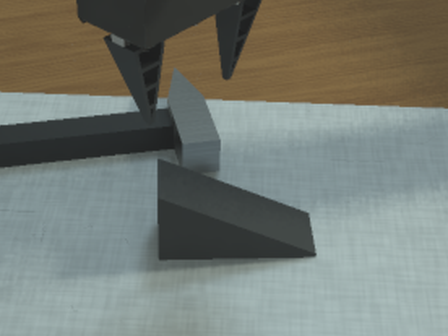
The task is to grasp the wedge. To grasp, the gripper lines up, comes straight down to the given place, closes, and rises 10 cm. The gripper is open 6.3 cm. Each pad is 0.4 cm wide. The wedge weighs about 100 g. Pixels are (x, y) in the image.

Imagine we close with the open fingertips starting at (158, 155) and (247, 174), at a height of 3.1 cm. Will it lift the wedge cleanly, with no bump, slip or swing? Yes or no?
No
